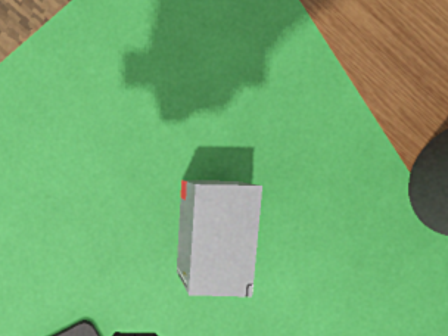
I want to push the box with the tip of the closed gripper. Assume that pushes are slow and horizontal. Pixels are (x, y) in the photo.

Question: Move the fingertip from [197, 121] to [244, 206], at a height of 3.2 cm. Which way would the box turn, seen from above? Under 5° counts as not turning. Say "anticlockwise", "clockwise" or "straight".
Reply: clockwise

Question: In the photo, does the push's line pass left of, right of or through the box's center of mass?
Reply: Right of it
